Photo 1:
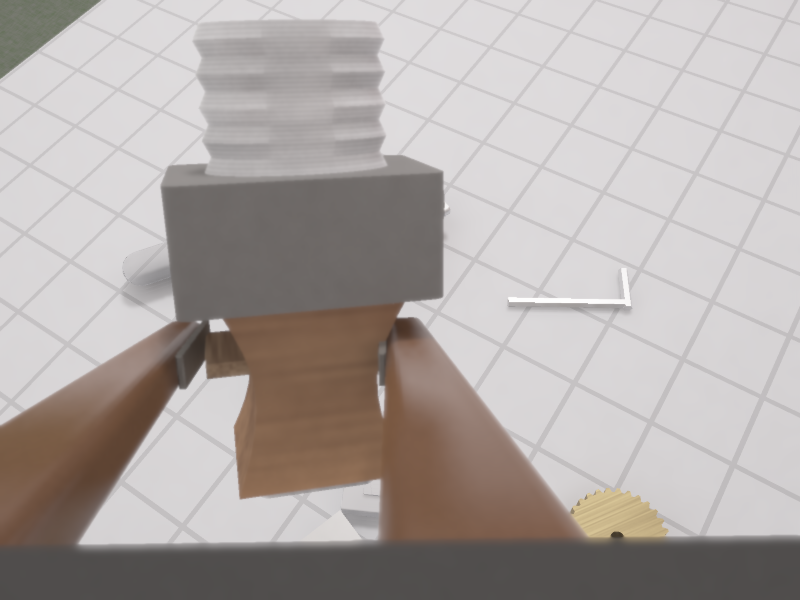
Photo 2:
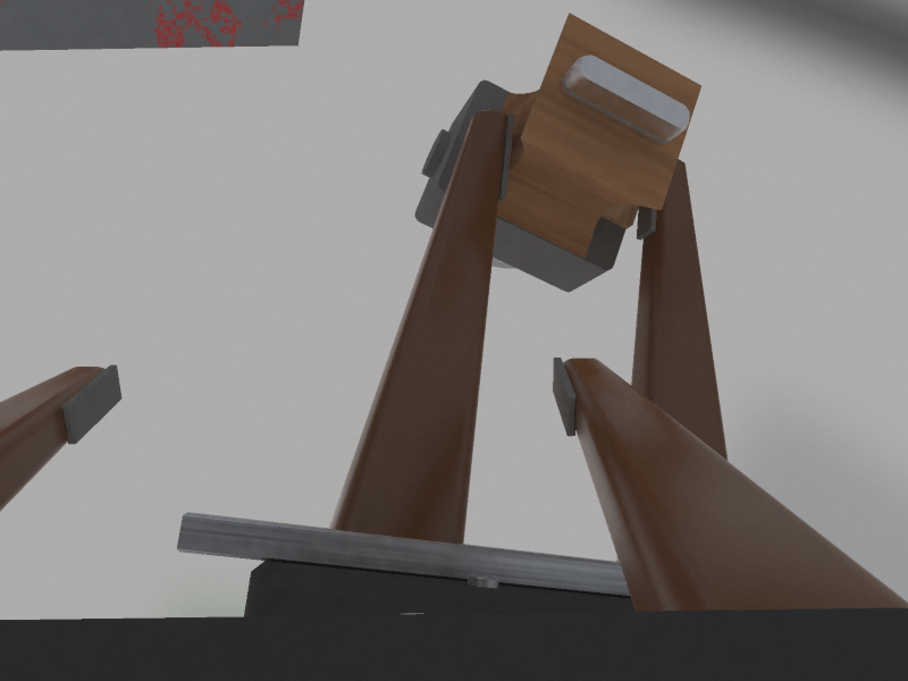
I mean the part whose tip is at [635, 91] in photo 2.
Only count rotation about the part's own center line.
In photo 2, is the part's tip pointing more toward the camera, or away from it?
Toward

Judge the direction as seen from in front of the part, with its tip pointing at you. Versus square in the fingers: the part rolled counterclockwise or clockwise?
Clockwise

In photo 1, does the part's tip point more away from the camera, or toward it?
Away

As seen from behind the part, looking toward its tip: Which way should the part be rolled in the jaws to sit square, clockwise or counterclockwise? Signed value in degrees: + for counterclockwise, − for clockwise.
-14
